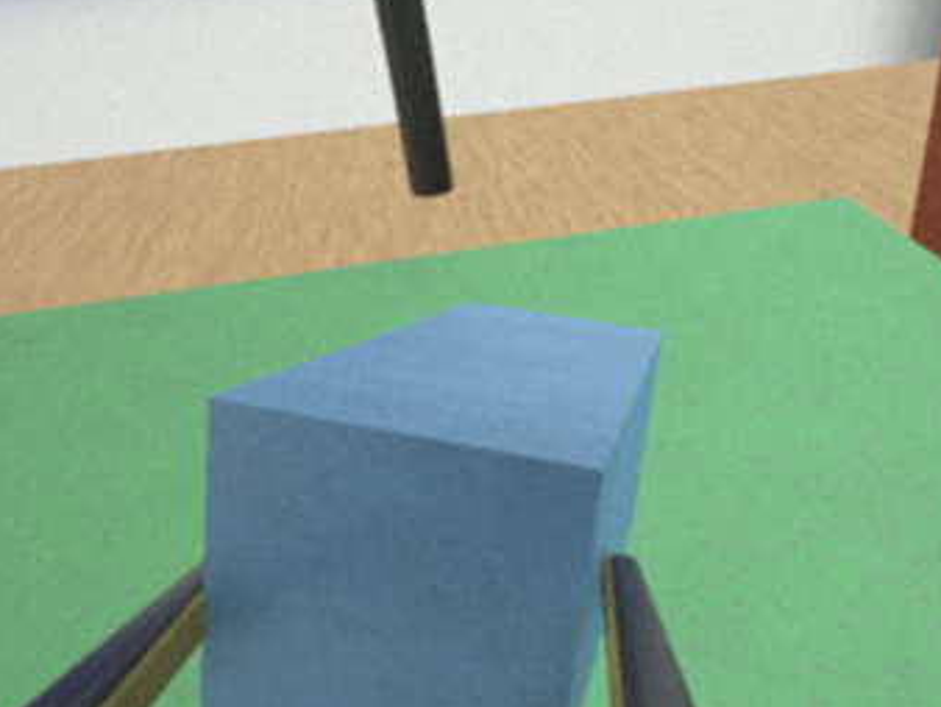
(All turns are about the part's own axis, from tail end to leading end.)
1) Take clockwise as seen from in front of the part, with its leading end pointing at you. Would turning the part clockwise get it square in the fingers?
yes
